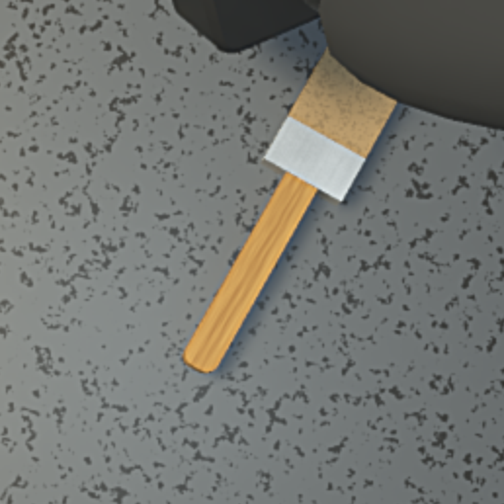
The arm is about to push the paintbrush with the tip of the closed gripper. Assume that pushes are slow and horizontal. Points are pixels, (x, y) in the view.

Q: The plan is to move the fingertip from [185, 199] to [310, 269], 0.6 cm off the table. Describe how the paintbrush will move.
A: It slides, and turns counterclockwise by about 30° (seen from above).
